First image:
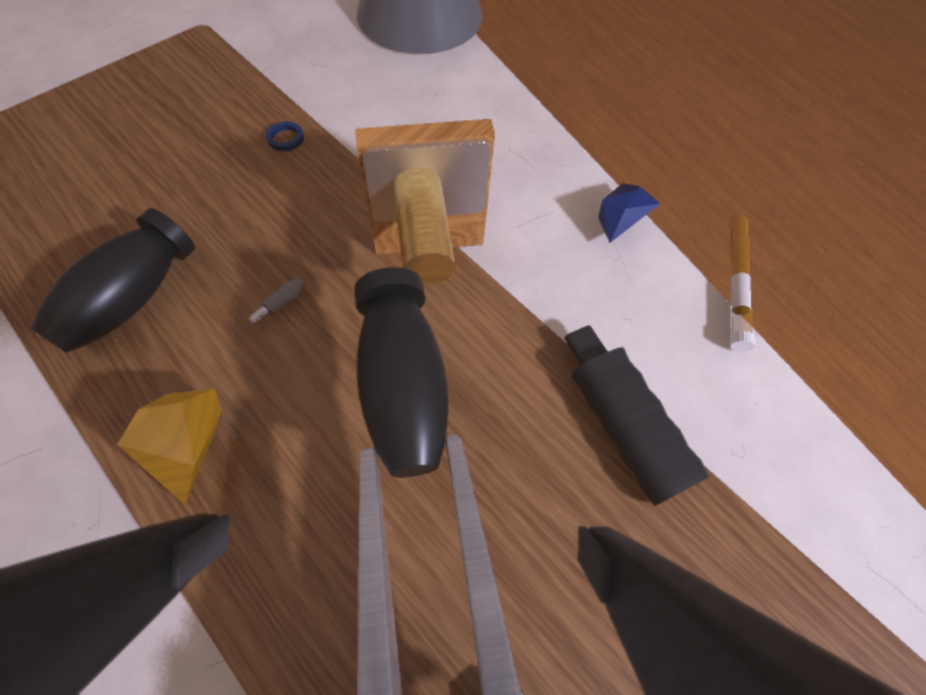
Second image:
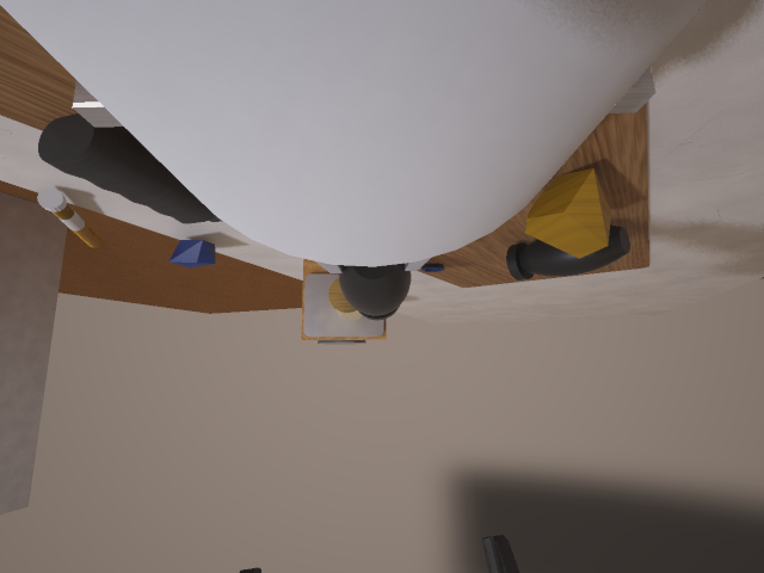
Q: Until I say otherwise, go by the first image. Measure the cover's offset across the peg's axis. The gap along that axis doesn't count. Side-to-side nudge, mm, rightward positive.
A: 19.0 mm
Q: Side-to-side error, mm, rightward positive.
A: -19.0 mm
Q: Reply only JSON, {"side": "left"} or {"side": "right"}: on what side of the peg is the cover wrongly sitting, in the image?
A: {"side": "left"}
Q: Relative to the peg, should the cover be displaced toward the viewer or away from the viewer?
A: Away from the viewer
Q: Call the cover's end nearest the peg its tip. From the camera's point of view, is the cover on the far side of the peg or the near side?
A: The near side
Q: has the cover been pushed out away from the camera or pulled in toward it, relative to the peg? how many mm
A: pulled in toward the camera, 3.0 mm
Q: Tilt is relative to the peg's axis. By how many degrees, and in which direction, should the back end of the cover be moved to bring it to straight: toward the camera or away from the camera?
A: 2°, toward the camera
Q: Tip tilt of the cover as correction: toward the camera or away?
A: As correction, the tip should be tilted 2° away from the camera.
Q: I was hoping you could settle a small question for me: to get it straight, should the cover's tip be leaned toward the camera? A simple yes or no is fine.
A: No
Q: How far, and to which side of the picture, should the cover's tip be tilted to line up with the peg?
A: 2° to the right
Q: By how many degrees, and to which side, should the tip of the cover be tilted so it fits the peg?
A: 2° to the right
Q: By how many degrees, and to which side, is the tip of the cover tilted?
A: 2° to the left
